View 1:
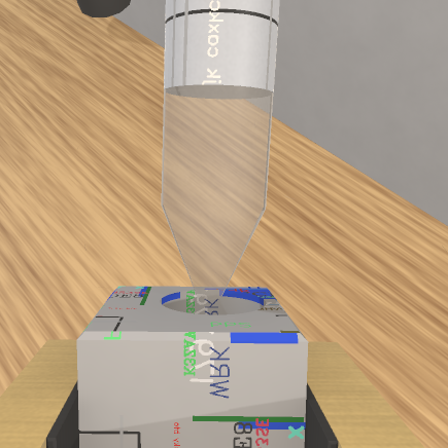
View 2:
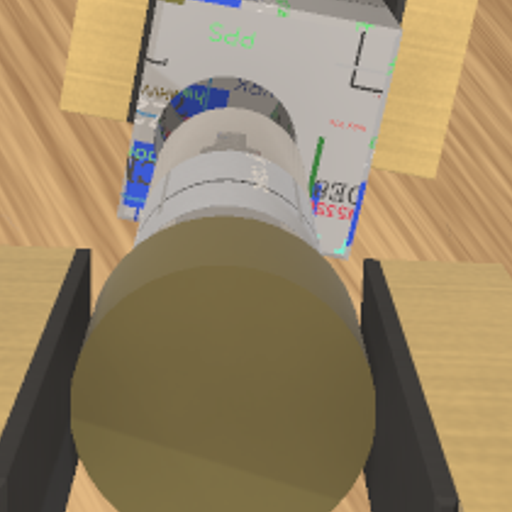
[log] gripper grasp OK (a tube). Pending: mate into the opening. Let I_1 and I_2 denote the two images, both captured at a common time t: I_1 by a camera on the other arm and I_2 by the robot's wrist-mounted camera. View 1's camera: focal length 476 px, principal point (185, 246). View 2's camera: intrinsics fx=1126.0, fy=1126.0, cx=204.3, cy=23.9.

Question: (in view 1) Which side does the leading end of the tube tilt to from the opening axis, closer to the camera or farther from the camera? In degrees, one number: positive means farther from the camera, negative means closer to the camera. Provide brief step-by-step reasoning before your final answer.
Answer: Leading end at (209, 296)
50 mm back along its center line: (219, 63)
If it were straight, that would be at (211, 67)
The difference has a component of 4.1 px closer to the camera
At about 1.21 px/mm, that's 4.1 / 1.21 = 3.4 mm
Its rear end leans asin(3.4 / 50) = 4° that way, so its leading end points farther from the camera
Final answer: 4
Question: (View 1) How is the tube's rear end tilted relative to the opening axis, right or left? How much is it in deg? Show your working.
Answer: Leading end at (209, 296)
50 mm back along its center line: (219, 63)
If it were straight, that would be at (211, 67)
The difference has a component of 8.0 px right
At about 4.78 px/mm, that's 8.0 / 4.78 = 1.7 mm
Its rear end leans asin(1.7 / 50) = 2° that way, so its leading end points left
Final answer: right, 2°
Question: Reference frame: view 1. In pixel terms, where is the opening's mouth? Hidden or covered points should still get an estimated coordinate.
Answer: (212, 300)
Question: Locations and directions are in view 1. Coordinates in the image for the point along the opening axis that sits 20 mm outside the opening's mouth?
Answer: (213, 213)
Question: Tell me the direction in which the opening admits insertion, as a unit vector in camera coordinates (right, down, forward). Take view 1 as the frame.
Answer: [0.00, 0.99, 0.12]
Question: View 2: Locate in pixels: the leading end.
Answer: (230, 145)
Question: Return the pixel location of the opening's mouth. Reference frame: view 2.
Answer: (224, 145)
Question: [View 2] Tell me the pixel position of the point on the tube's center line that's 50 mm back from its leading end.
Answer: (227, 252)
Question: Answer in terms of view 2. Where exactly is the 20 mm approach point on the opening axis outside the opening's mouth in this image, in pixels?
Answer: (225, 189)
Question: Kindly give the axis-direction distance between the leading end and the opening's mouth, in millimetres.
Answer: 1.2 mm
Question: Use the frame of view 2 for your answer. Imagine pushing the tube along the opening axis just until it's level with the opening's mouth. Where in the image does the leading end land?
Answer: (230, 143)
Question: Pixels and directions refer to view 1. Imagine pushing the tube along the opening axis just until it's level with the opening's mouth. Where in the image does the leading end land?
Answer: (209, 301)
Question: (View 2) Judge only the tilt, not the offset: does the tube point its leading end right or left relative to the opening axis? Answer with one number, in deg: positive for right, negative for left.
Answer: 1
